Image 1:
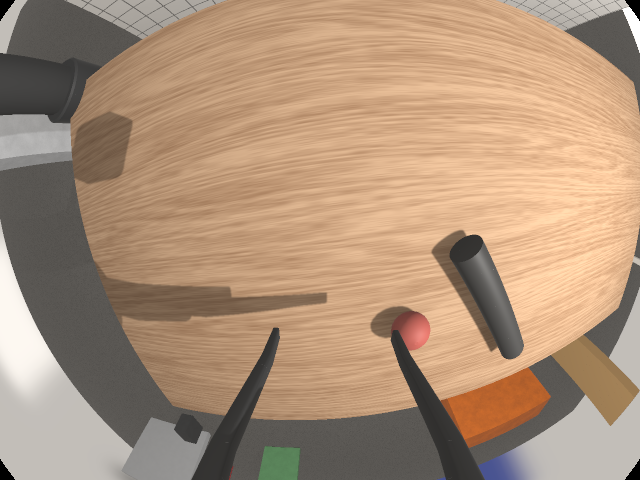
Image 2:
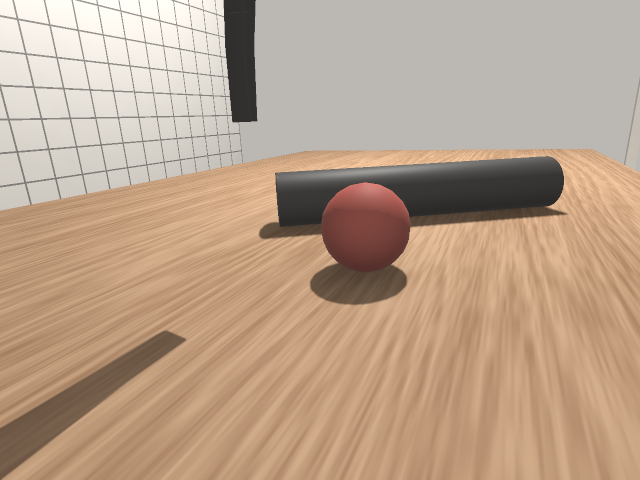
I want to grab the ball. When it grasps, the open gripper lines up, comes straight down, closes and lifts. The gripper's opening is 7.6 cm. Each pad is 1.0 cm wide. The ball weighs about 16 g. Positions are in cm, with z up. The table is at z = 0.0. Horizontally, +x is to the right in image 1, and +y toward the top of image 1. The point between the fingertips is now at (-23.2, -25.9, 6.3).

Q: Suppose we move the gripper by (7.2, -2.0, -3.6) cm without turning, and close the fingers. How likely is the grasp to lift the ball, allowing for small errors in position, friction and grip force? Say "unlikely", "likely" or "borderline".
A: unlikely

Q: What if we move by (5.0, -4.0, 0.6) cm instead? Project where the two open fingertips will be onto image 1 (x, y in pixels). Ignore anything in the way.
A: (350, 379) and (443, 372)

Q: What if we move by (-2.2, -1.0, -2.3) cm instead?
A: (257, 324) and (355, 328)

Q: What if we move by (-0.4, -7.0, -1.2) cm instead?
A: (285, 383) and (371, 385)

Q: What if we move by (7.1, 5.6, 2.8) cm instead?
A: (411, 278) and (522, 275)
